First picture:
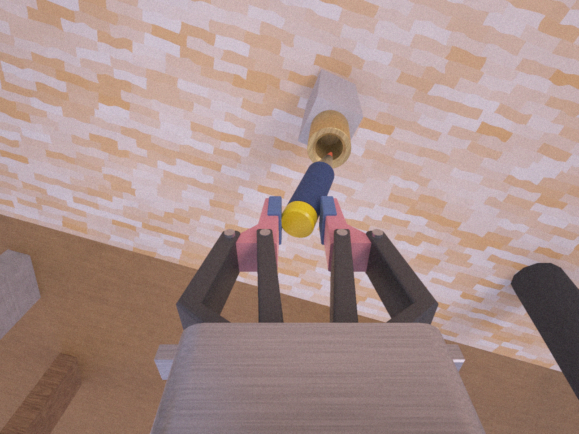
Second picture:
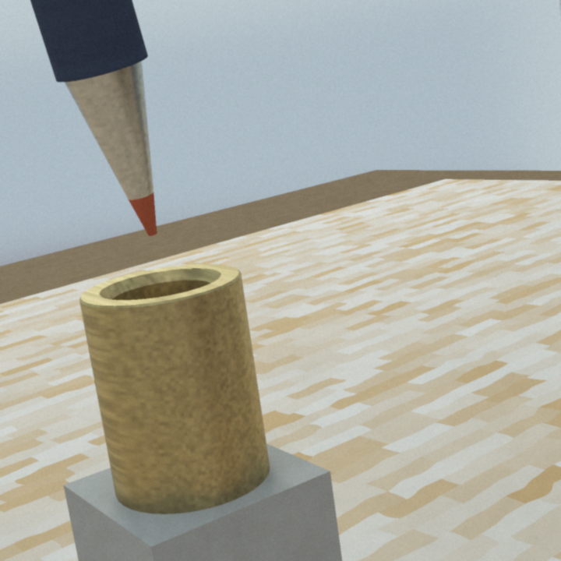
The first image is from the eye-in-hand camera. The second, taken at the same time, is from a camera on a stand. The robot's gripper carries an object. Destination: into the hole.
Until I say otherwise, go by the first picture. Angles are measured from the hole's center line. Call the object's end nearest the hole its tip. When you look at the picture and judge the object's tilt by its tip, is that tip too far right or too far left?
The tip is too far right.

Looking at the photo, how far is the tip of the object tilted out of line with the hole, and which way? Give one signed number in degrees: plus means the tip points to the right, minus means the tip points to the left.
10.6°

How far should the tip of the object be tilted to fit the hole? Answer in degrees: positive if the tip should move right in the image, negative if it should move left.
-10.6°

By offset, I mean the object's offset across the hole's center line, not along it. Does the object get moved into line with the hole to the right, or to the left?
left

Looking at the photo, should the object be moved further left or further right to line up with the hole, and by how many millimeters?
Further left, 1.4 mm

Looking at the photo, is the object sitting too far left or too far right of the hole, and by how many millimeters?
Too far right, 1.4 mm

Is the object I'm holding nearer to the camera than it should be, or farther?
It's nearer than it should be.

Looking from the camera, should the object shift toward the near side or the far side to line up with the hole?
Far side

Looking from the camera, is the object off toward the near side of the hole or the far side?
Near side
